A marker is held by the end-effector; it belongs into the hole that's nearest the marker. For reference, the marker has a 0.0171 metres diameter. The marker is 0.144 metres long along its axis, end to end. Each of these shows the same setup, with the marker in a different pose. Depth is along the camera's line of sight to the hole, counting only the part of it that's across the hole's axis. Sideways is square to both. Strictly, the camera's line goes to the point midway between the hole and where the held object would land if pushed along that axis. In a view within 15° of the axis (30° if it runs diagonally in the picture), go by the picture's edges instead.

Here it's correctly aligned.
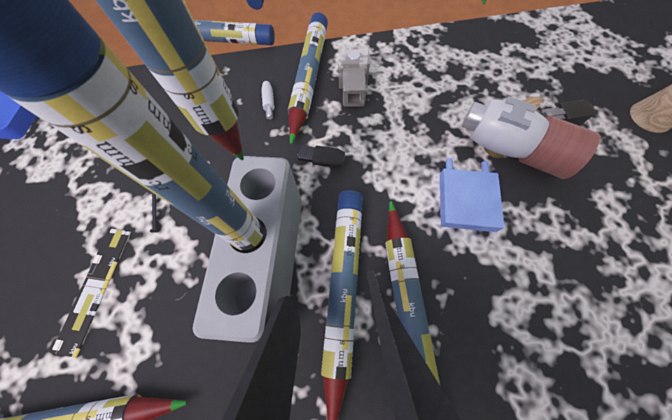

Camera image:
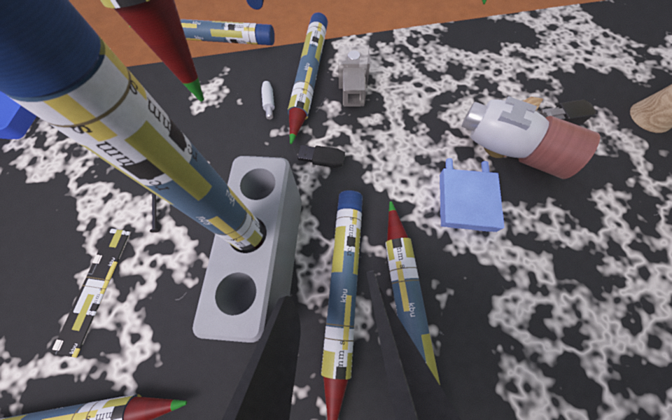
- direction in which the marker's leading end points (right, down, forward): [0.12, 0.56, 0.82]

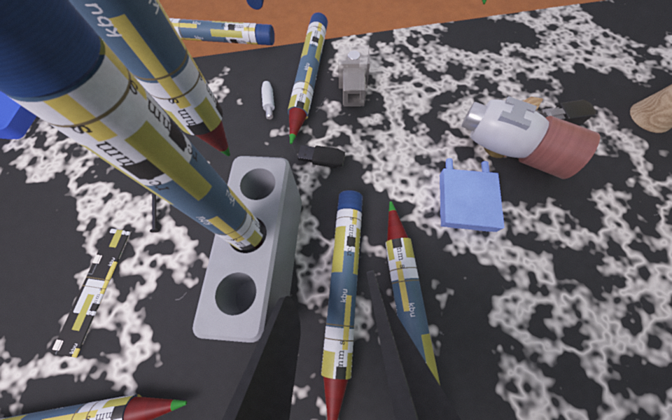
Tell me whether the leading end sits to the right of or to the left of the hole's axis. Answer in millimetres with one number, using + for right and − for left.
-4.2
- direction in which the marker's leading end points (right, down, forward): [0.00, 0.32, 0.95]

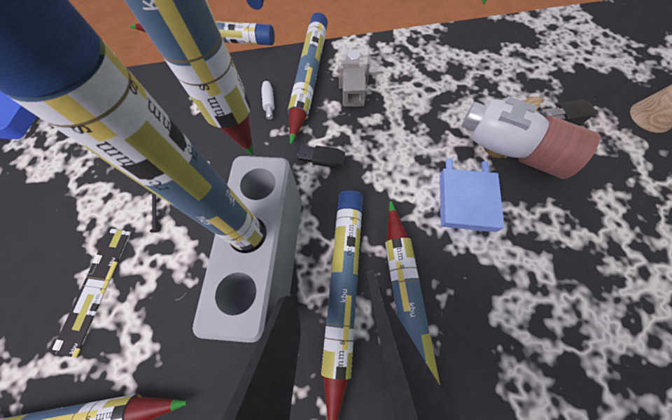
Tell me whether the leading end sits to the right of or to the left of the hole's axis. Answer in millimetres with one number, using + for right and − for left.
5.1
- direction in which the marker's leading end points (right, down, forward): [0.02, 0.37, 0.93]

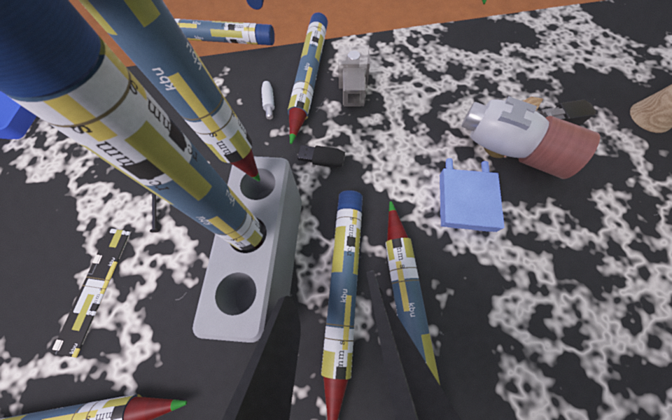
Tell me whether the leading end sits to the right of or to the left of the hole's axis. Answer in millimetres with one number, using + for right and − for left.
1.7
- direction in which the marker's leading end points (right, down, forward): [0.14, 0.42, 0.90]

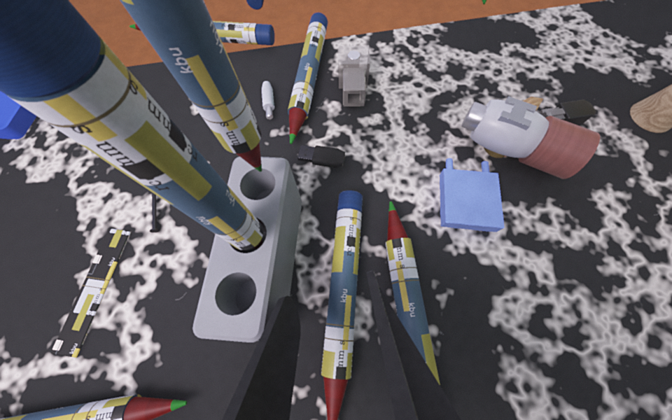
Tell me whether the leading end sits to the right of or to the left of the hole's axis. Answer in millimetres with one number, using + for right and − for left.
4.8
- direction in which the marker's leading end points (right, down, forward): [0.02, 0.36, 0.93]

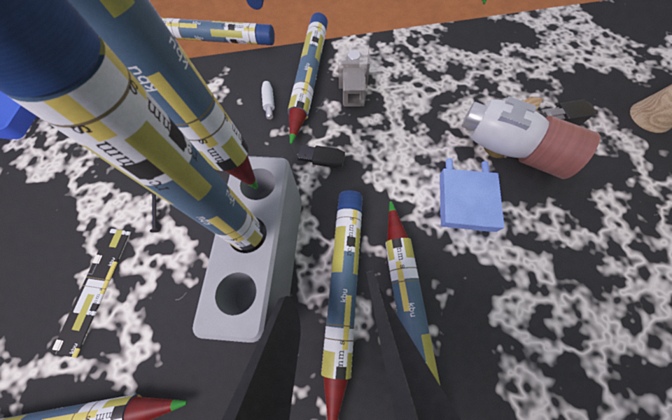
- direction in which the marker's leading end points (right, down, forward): [0.14, 0.41, 0.90]

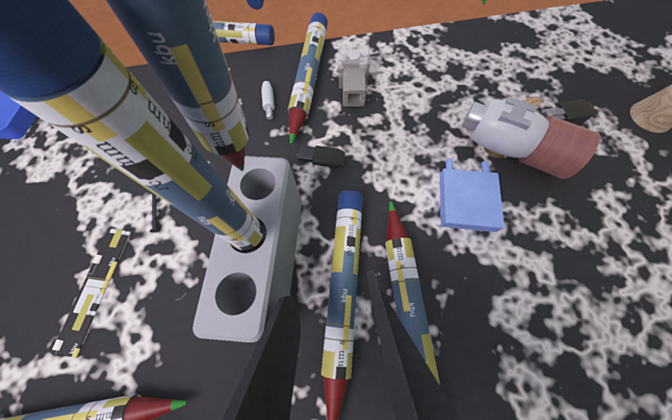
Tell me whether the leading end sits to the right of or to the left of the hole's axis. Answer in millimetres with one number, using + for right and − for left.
-2.6
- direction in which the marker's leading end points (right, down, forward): [-0.11, 0.30, 0.95]
